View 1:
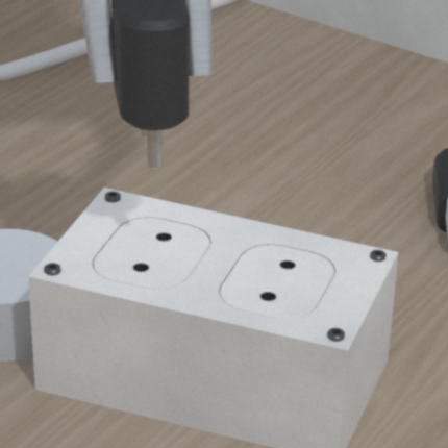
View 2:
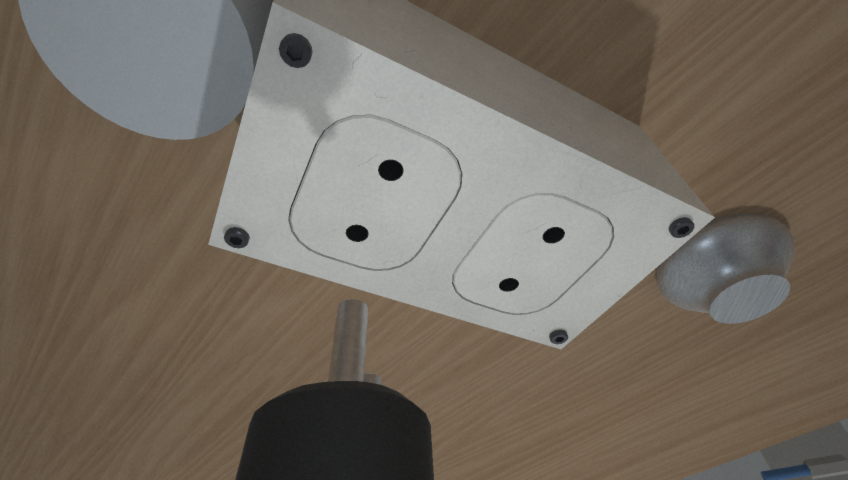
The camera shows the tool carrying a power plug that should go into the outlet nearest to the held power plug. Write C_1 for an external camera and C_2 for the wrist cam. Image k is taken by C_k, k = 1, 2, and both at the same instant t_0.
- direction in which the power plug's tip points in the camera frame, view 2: [-0.04, -0.66, 0.75]
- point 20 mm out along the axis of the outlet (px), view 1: [152, 198]
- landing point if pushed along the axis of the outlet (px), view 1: [151, 251]
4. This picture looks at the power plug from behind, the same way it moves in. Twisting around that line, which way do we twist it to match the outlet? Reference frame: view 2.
Clockwise.
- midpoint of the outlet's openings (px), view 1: [152, 252]
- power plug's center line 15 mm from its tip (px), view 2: [354, 440]
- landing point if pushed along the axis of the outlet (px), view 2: [372, 202]
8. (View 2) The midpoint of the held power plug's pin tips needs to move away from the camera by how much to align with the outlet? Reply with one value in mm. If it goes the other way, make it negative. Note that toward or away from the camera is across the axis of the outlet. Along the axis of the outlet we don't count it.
0
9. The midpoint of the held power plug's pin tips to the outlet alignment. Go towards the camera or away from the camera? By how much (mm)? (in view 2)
0 mm
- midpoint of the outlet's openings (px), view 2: [373, 203]
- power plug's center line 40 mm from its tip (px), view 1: [150, 31]
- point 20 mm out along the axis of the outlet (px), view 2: [368, 268]
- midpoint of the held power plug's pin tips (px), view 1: [151, 150]
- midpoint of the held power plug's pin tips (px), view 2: [361, 345]
